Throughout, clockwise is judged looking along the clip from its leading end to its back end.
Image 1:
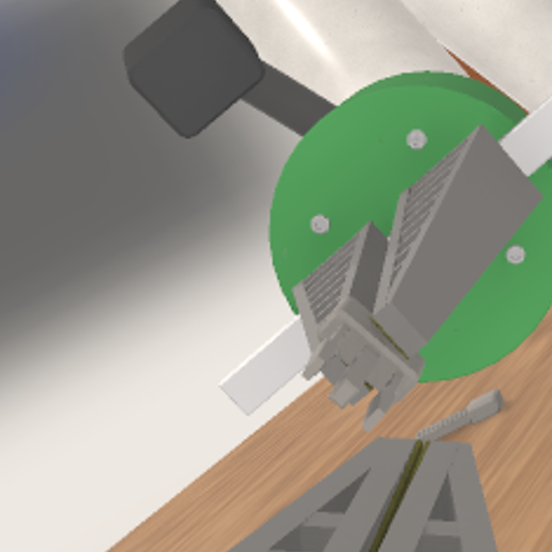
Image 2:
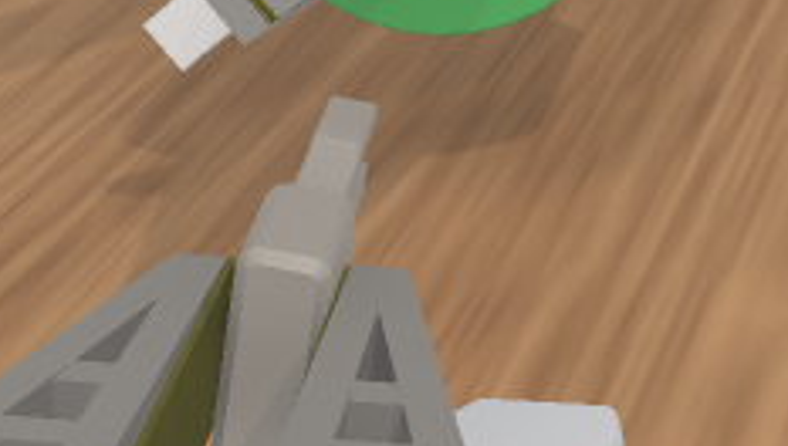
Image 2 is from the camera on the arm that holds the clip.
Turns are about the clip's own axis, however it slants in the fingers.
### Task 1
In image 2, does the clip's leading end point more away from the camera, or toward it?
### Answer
away
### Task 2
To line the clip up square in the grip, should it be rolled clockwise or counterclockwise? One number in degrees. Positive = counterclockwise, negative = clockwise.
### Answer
-8
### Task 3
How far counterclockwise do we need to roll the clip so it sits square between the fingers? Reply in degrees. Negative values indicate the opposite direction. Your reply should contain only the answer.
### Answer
-8
